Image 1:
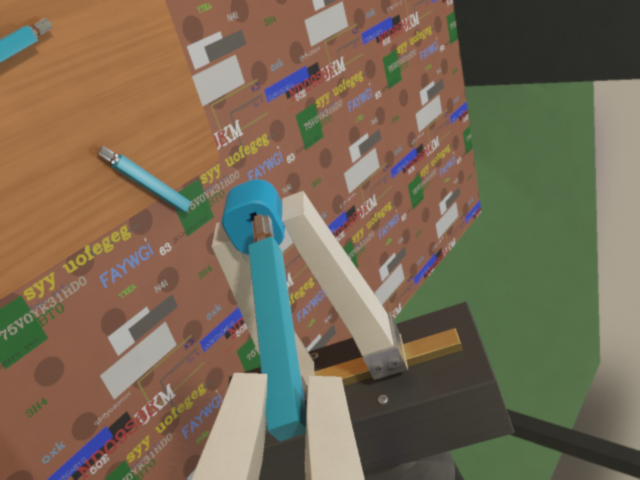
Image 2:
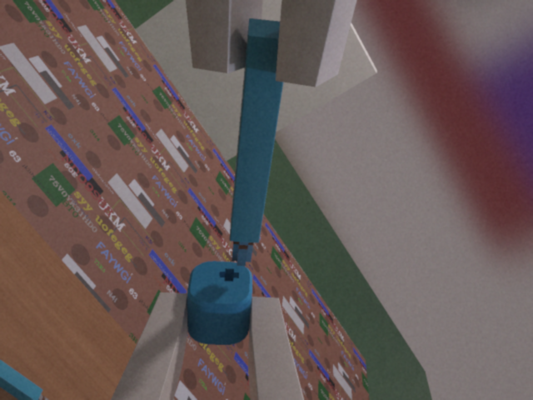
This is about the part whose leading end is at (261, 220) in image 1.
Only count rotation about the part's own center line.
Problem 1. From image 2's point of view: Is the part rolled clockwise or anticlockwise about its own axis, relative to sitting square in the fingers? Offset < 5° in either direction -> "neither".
anticlockwise
